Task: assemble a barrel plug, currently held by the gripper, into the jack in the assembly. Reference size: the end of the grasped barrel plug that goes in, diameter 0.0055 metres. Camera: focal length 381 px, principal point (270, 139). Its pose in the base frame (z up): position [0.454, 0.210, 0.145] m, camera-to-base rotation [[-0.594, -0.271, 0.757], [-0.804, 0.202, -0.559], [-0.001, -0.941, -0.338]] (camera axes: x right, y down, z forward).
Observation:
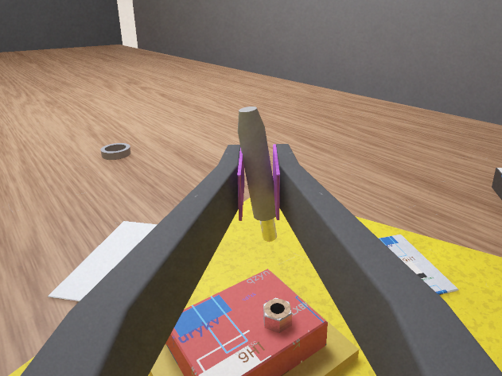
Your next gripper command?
Swing the barrel plug's upper end 8° right, pivoting on its tip. Shift the barrel plug 2.9 mm right and 2.9 mm away from the camera. Then slide it straight in.

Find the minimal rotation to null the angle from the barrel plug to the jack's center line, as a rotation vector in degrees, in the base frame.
[7, -4, 0]

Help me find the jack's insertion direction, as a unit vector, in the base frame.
[0.00, 0.00, -1.00]
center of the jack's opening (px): (277, 308)
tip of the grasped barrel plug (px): (270, 238)
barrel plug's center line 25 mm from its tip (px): (260, 180)
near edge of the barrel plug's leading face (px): (270, 241)
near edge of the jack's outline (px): (277, 314)
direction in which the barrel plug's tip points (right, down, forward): [0.15, 0.93, 0.35]
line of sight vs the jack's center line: 46°
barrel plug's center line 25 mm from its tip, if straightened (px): (270, 178)
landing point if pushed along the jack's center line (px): (270, 313)
